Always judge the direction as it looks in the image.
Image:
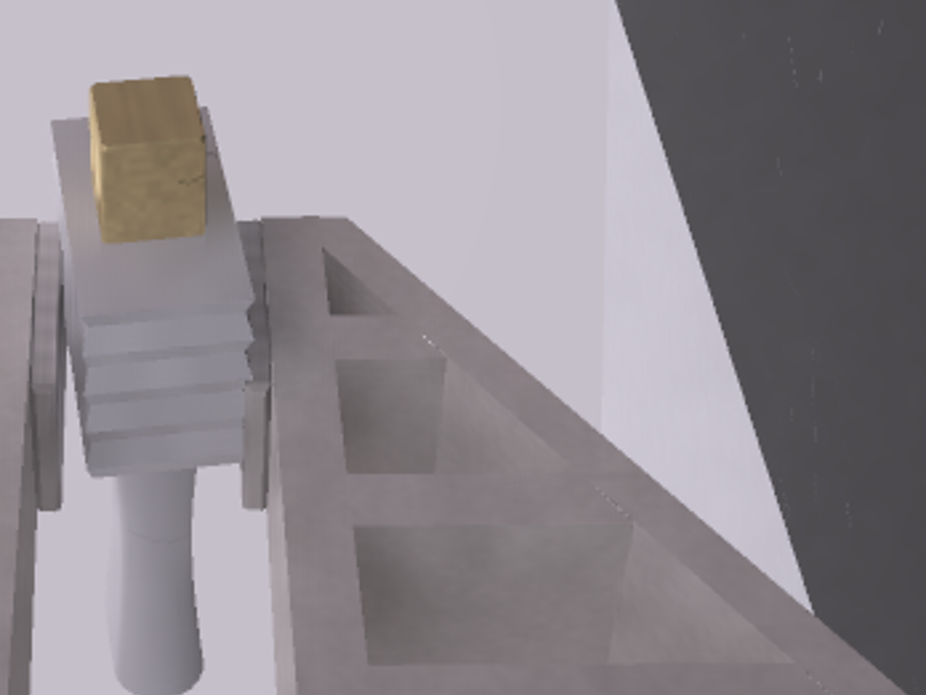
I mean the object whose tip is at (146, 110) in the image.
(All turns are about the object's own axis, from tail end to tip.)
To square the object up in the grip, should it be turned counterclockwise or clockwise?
clockwise
